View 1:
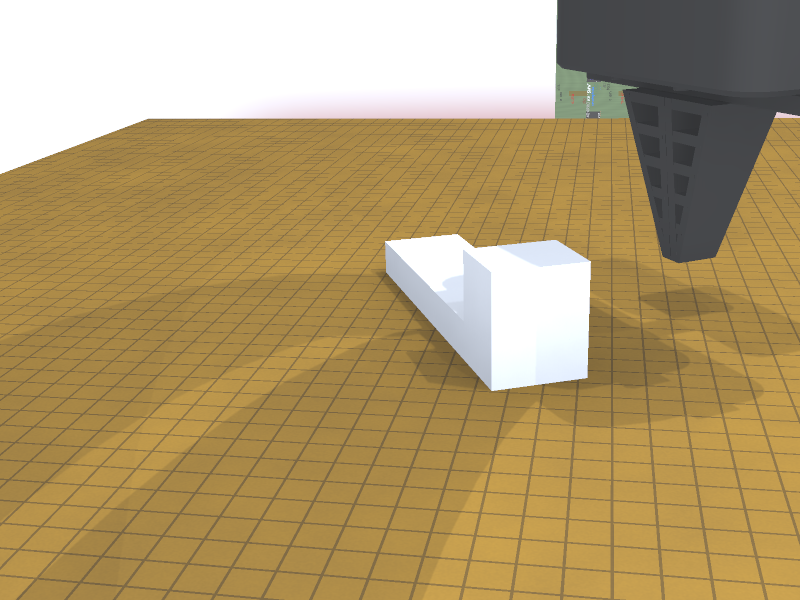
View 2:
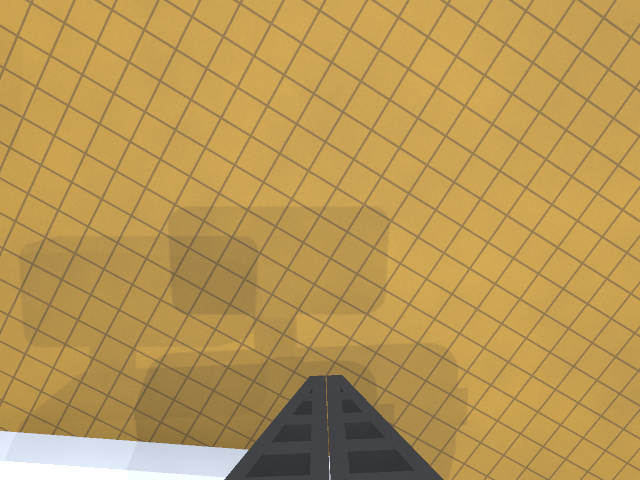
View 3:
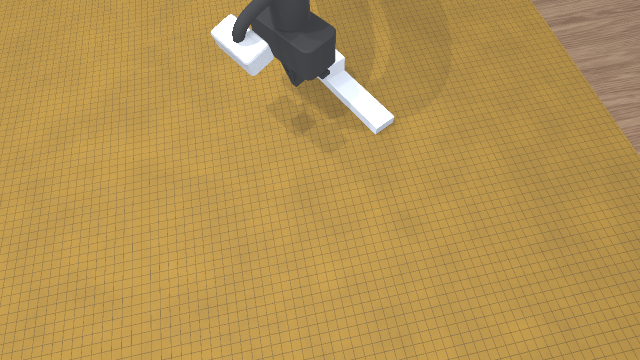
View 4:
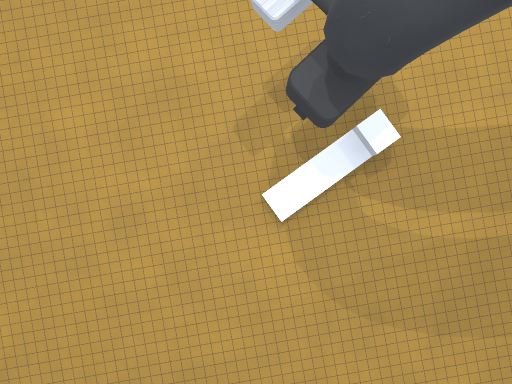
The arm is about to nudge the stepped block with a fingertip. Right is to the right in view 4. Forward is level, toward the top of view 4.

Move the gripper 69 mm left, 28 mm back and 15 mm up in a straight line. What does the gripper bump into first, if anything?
Nothing
